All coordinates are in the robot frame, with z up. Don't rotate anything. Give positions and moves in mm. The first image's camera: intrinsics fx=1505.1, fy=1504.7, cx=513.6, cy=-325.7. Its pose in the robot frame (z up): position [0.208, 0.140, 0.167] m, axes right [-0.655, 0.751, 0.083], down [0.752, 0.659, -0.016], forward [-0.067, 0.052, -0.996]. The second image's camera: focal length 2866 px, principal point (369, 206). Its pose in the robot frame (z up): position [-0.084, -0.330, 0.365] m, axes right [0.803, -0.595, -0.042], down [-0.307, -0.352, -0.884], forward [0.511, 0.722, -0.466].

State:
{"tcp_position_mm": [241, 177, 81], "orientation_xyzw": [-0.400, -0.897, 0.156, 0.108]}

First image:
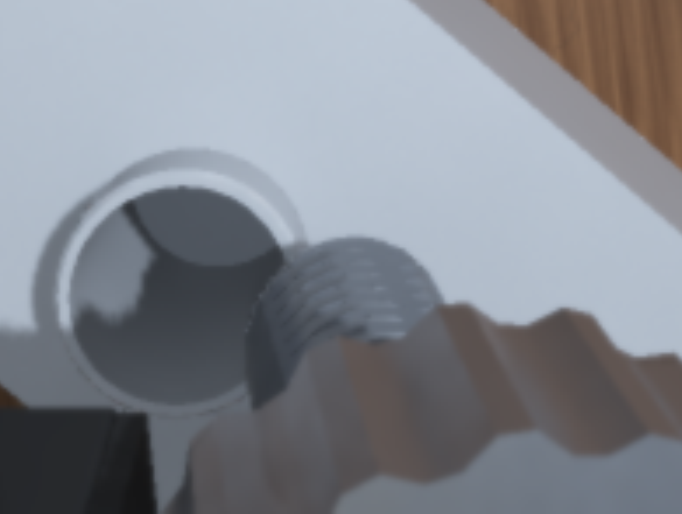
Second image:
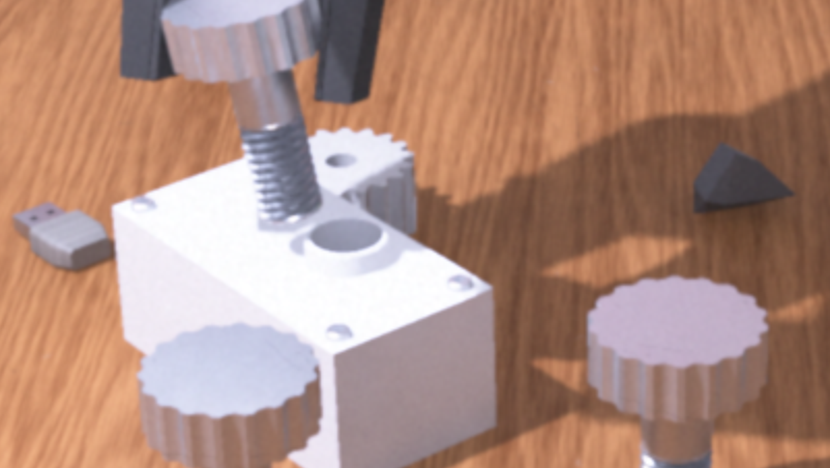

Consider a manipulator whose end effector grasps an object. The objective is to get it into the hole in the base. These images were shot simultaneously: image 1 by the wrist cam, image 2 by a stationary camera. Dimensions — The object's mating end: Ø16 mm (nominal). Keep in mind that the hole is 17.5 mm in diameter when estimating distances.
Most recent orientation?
[-0.400, -0.897, 0.156, 0.108]
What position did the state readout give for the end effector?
[241, 177, 81]
